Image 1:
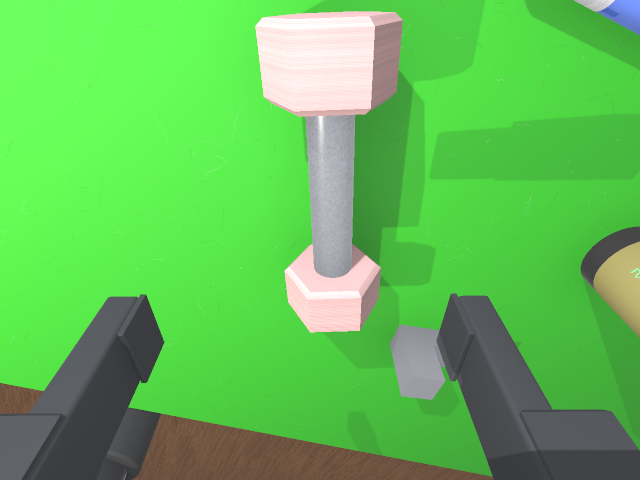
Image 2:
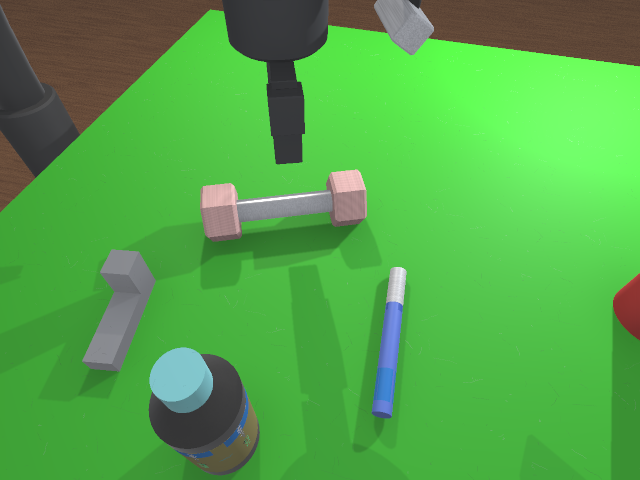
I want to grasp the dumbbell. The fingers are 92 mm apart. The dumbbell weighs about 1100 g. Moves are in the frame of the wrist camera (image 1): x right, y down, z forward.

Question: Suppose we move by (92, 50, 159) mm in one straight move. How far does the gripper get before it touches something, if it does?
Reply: About 130 mm

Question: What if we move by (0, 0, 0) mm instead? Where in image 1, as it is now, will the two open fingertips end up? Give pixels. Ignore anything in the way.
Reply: (156, 318) and (442, 317)

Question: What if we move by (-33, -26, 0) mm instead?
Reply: (52, 237) and (339, 236)

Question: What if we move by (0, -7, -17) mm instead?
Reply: (127, 307) and (464, 306)

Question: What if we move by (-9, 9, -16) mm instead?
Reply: (95, 364) and (431, 363)

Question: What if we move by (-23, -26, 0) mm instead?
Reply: (85, 239) and (373, 238)

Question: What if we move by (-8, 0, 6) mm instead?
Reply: (139, 315) and (412, 314)

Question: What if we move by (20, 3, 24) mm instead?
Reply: (235, 311) and (470, 311)
